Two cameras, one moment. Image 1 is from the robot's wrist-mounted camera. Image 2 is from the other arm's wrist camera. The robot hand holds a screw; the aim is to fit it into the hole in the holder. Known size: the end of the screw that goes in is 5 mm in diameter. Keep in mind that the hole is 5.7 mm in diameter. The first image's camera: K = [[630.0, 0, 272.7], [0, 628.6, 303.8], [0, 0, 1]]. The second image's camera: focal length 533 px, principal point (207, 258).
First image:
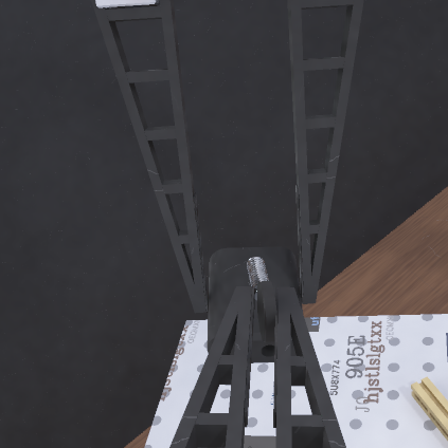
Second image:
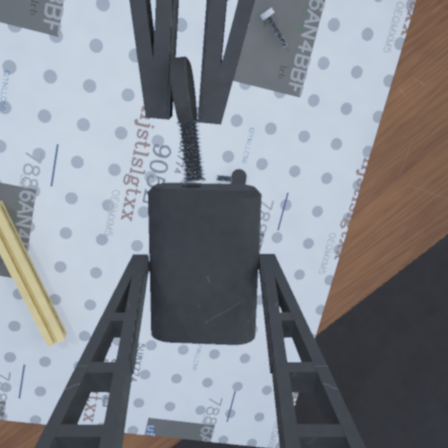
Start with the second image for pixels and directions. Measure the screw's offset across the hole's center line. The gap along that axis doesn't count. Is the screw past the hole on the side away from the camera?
No

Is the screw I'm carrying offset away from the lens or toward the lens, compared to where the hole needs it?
It's offset toward the lens.

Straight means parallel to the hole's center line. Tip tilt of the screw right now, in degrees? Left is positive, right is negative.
-7°

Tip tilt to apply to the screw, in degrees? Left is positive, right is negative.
+7°

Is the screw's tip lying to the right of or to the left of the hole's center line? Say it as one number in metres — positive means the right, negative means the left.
0.0008

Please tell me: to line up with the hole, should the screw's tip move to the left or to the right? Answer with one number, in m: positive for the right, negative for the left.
-0.0008

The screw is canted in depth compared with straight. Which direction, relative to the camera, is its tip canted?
Toward the camera

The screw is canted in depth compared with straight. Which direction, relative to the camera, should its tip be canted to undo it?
Away from the camera

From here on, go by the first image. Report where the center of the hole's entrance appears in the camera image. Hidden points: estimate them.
(269, 350)

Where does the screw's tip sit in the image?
(255, 262)

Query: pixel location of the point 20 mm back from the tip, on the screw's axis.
(267, 317)

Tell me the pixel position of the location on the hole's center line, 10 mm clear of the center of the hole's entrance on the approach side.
(271, 373)

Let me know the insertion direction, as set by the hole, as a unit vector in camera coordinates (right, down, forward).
[-0.06, -0.68, 0.73]

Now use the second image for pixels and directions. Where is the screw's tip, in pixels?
(194, 181)

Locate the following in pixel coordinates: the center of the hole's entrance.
(191, 186)

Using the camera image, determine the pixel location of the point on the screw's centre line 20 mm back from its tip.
(183, 81)

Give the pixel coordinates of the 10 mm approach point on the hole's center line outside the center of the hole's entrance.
(191, 151)

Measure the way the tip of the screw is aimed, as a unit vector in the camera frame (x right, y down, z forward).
[0.10, 0.97, 0.21]

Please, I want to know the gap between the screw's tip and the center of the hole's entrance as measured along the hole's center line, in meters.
0.0094 m

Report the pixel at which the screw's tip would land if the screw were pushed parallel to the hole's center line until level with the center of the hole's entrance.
(194, 226)

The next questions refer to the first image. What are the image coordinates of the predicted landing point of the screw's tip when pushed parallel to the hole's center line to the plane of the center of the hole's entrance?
(254, 242)
